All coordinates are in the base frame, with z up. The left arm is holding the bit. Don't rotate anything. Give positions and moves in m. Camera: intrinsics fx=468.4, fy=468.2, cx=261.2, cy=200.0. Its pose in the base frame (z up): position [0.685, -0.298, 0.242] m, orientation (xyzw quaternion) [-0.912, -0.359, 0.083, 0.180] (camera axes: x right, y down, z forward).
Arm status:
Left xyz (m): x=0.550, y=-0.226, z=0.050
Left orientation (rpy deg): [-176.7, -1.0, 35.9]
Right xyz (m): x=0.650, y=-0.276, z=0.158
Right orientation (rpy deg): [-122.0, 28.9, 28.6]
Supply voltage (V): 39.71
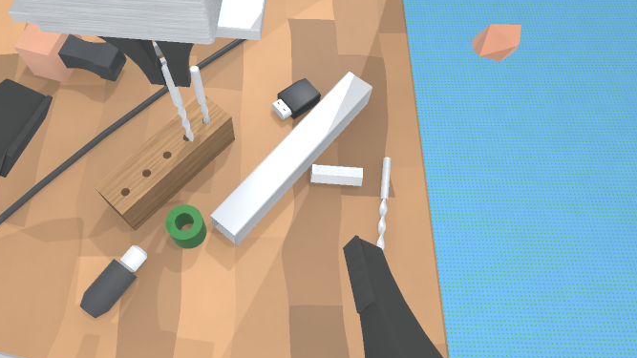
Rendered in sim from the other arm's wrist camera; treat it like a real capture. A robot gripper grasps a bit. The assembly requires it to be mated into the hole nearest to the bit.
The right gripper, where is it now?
x=0.650, y=-0.276, z=0.158

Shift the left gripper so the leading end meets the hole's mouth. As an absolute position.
x=0.547, y=-0.227, z=0.049
